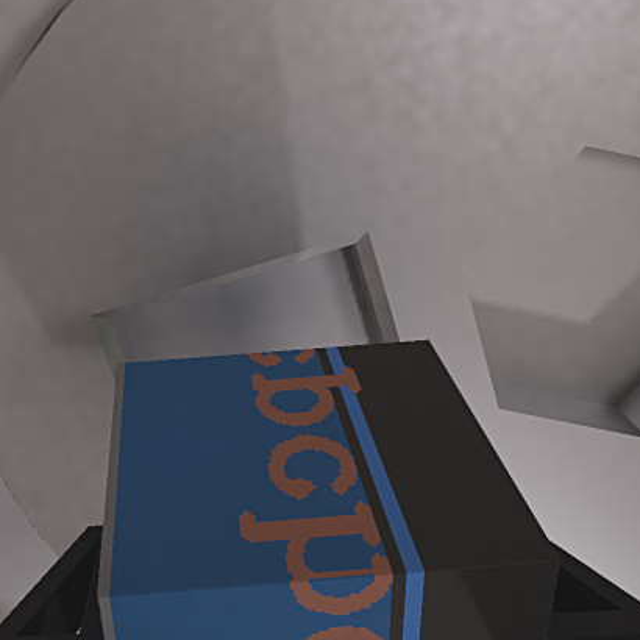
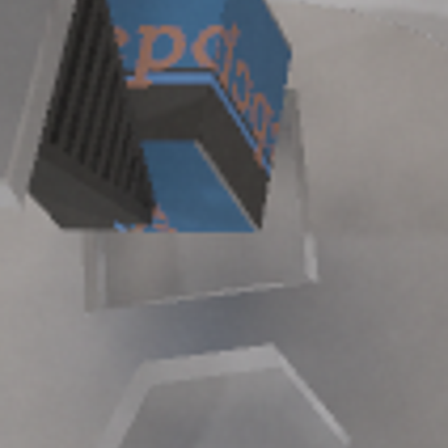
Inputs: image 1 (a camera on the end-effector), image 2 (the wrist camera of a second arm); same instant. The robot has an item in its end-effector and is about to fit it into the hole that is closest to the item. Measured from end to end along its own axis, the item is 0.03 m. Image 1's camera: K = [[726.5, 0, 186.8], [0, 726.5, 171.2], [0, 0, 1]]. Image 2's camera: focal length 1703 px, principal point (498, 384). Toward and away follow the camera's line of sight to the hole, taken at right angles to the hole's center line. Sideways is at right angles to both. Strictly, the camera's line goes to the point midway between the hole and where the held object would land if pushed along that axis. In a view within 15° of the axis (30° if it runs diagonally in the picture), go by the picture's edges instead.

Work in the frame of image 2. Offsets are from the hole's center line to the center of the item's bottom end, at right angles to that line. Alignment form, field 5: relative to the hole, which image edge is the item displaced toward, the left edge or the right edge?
Right edge
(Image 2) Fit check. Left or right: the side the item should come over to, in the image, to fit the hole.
Left
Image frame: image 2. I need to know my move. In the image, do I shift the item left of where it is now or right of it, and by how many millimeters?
Left of it, 1.0 mm
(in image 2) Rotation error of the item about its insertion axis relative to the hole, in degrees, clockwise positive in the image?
+14
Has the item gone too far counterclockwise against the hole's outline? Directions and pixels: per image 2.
No
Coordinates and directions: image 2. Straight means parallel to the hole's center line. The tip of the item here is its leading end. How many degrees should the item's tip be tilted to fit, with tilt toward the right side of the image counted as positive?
-9°
